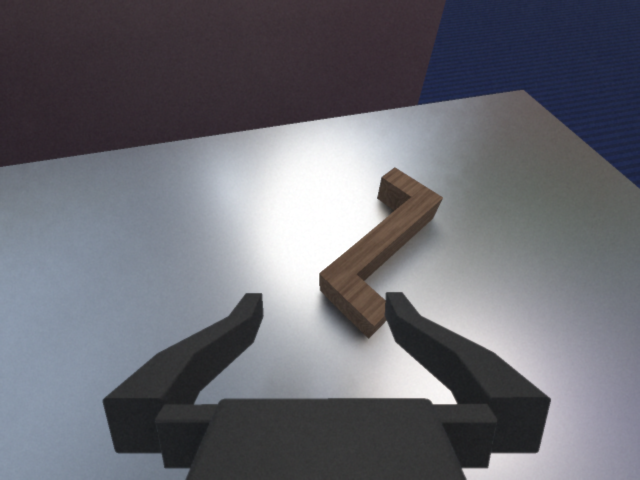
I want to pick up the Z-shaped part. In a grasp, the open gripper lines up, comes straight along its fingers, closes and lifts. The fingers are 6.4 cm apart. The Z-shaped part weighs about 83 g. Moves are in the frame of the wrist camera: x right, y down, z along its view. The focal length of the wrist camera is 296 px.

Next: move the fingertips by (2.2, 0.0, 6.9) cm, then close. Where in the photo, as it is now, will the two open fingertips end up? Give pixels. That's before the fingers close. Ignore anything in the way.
(309, 284) and (393, 284)

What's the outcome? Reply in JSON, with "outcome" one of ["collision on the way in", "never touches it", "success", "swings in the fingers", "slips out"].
{"outcome": "slips out"}

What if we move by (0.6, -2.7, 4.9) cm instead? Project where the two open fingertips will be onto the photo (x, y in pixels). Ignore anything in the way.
(285, 250) and (378, 249)

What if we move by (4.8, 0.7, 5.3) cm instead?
(345, 298) and (436, 297)

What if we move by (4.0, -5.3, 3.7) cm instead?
(336, 211) and (434, 210)

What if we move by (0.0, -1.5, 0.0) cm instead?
(263, 275) and (385, 274)

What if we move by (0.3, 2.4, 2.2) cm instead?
(274, 337) and (382, 337)

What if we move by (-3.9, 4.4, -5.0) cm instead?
(125, 458) and (304, 458)

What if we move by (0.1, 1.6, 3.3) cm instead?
(273, 318) and (374, 317)

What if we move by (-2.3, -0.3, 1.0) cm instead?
(225, 295) and (340, 294)
